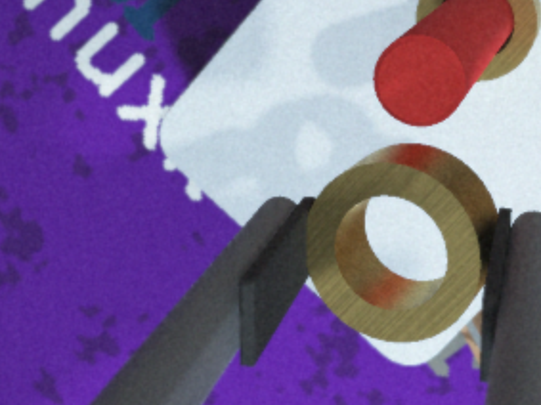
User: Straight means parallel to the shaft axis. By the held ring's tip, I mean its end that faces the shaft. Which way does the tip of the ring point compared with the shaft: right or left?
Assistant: Right
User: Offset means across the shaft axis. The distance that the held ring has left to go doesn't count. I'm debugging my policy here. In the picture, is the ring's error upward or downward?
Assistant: Downward
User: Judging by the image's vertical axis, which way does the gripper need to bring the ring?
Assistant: Up
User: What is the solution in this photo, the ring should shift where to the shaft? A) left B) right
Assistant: A
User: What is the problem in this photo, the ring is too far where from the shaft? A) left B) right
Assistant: B
